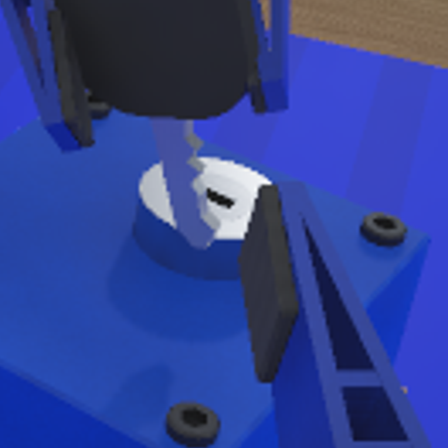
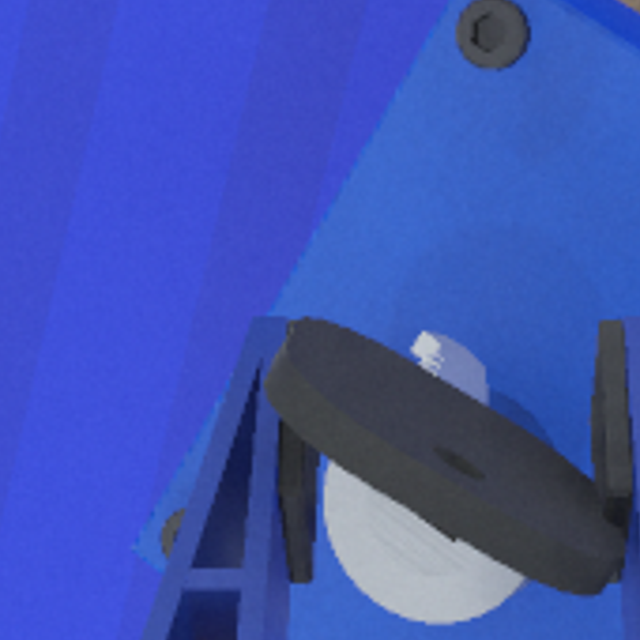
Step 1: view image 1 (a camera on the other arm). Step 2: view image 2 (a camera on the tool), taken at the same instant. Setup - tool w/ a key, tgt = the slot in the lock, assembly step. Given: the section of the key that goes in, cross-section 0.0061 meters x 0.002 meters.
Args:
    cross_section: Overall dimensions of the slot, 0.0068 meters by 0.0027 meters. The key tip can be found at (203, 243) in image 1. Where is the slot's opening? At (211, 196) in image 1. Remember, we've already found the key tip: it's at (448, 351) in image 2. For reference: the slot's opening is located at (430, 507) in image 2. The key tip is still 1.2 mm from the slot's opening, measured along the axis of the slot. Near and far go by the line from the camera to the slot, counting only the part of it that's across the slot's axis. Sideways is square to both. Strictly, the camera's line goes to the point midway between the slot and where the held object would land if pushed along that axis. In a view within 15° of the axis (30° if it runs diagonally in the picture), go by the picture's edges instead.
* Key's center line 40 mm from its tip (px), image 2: (446, 479)
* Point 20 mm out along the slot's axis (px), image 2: (339, 553)
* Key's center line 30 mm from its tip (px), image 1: (155, 34)
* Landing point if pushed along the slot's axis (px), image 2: (453, 349)
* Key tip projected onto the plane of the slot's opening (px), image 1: (201, 251)

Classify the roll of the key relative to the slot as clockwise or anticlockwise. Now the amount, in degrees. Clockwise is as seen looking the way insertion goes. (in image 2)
0 deg

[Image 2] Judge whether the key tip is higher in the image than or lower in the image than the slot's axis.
Higher
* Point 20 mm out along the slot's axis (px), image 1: (236, 69)
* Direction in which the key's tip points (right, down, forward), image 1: [0.27, 0.88, 0.40]
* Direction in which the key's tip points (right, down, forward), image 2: [0.00, -0.18, 0.98]

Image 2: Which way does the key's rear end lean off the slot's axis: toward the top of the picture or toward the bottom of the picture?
Down

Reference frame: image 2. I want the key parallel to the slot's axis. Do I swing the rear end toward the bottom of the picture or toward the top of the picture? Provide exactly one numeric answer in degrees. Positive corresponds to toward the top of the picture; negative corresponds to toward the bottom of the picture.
13

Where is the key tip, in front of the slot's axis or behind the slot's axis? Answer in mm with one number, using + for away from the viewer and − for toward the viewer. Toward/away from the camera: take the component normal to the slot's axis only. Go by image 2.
-7.3

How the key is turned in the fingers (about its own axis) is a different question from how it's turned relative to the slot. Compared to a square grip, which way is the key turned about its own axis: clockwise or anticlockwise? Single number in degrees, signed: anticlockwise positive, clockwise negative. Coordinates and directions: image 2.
-32

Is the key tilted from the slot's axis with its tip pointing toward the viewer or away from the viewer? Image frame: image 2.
Away

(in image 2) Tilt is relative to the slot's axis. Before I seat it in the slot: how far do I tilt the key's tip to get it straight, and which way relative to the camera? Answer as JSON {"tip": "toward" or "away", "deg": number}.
{"tip": "toward", "deg": 16}
